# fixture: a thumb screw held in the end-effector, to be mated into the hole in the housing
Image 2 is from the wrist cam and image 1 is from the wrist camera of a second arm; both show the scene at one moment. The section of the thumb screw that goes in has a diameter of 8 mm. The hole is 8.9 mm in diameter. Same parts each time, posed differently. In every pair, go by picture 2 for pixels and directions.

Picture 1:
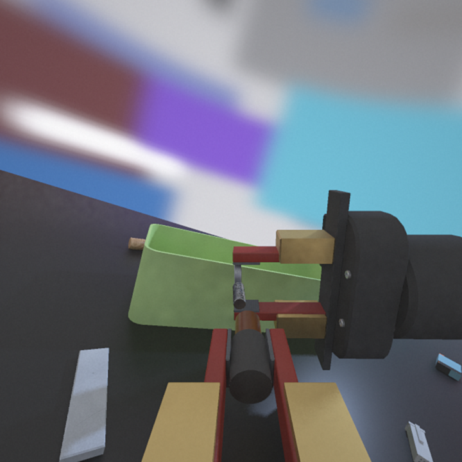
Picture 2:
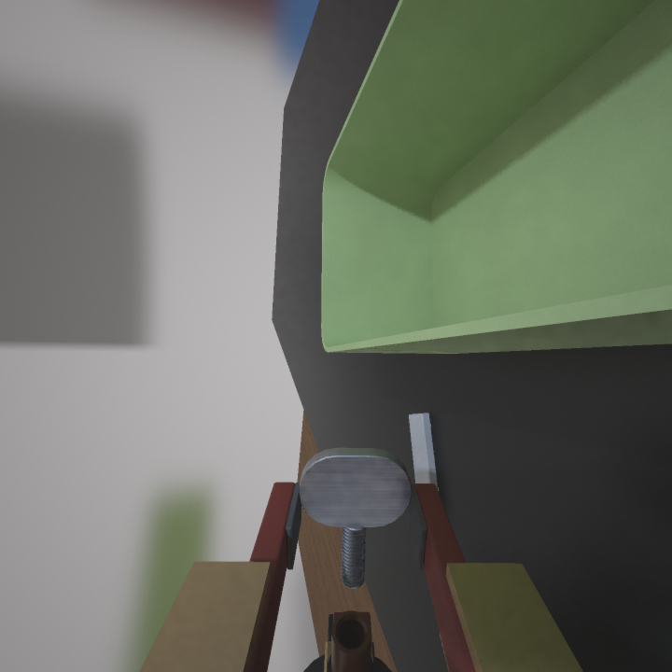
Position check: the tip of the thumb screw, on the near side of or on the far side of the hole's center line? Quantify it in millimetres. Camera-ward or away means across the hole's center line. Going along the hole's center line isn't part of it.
4.3 mm to the far side
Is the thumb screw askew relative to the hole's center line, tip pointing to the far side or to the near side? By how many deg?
3 deg to the near side
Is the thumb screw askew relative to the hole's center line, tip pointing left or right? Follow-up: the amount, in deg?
0 deg

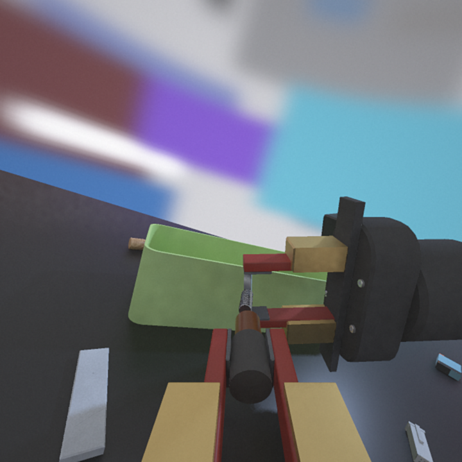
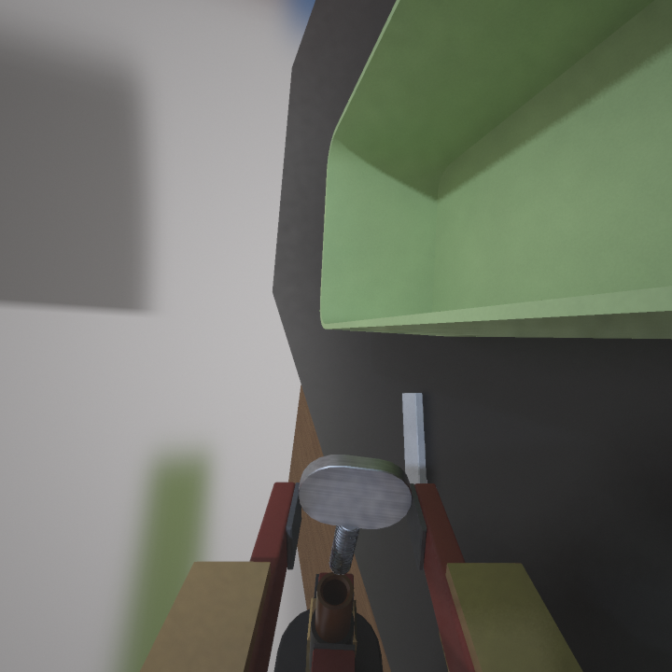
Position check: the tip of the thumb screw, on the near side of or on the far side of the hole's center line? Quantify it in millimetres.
1.1 mm to the far side
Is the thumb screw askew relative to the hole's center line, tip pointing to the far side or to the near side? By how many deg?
5 deg to the far side
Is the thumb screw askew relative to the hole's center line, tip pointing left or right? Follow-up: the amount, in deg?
5 deg left

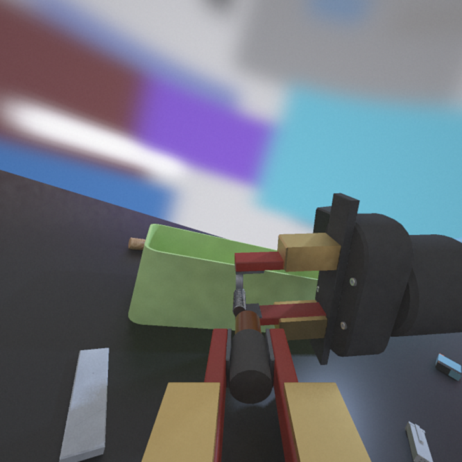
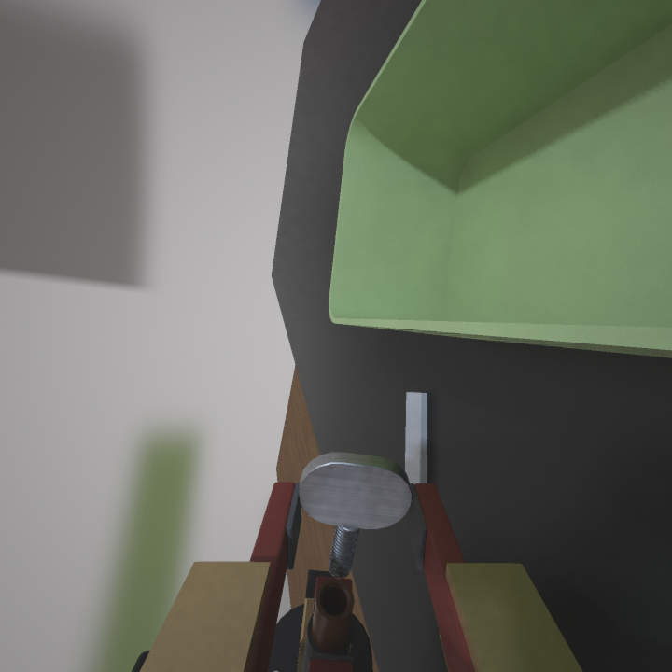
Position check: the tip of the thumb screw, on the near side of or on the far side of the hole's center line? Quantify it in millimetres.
4.4 mm to the far side
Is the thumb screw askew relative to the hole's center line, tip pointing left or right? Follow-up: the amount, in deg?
2 deg left
